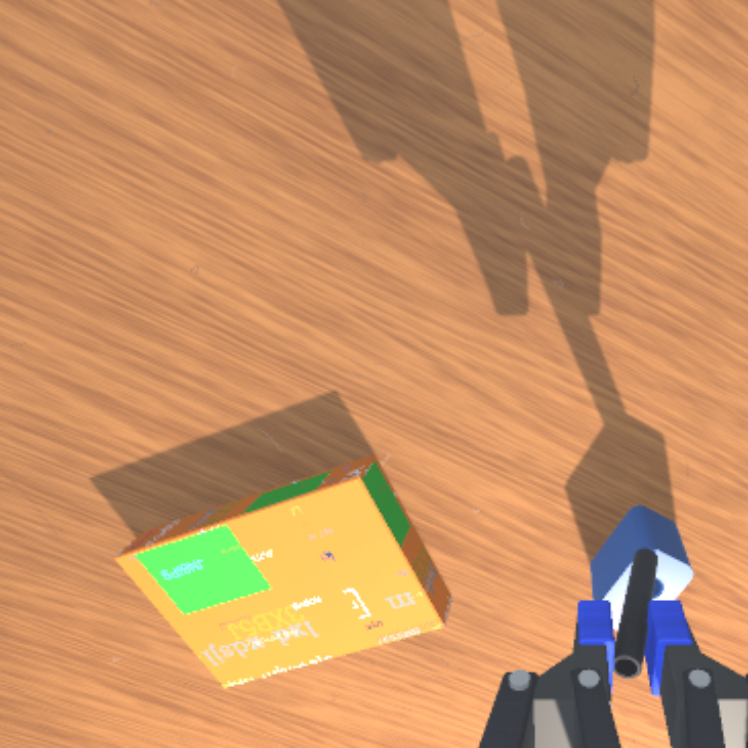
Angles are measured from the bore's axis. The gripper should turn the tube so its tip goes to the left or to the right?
So the tip goes to the left.
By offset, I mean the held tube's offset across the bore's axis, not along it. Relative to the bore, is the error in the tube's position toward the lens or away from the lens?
Toward the lens
